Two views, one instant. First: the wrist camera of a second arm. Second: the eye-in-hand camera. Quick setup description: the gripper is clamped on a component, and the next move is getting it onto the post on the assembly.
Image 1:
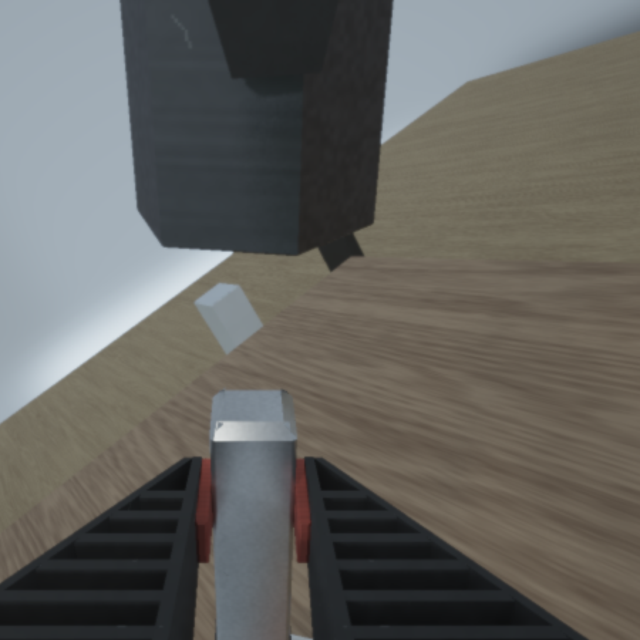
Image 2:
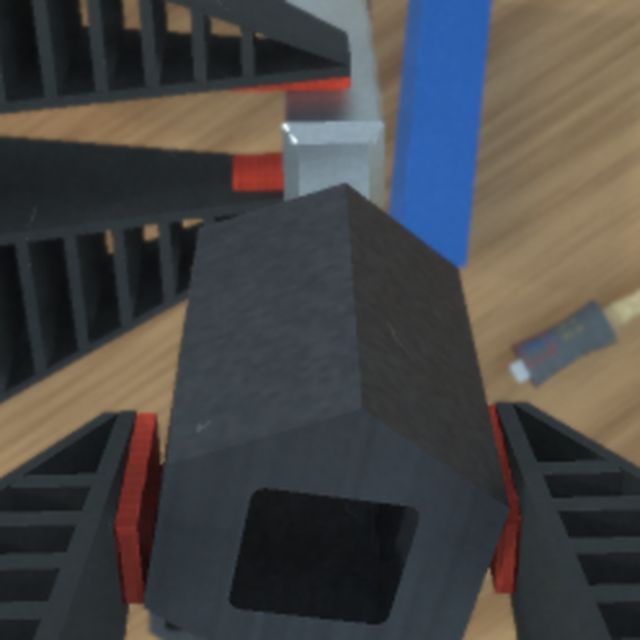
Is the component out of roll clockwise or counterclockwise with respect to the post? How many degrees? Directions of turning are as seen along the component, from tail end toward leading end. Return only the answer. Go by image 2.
clockwise, 12 degrees
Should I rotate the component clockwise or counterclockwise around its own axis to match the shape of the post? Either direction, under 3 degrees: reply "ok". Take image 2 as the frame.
counterclockwise
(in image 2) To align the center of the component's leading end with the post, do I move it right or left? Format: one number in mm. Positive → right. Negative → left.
+2.6
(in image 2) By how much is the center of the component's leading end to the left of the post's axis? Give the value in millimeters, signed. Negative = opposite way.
+2.6
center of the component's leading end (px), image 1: (251, 218)
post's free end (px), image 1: (253, 405)
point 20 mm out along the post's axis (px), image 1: (253, 280)
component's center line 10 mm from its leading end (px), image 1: (251, 136)
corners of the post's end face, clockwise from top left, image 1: (219, 387), (286, 387), (289, 424), (216, 425)
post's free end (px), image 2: (334, 175)
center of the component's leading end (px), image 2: (316, 308)
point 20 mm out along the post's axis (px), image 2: (339, 261)
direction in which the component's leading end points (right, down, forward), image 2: [-0.03, -0.51, 0.86]
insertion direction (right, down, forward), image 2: [-0.03, -0.51, 0.86]
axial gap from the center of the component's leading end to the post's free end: 29.4 mm
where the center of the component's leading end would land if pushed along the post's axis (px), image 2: (313, 174)
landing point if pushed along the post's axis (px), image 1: (252, 414)
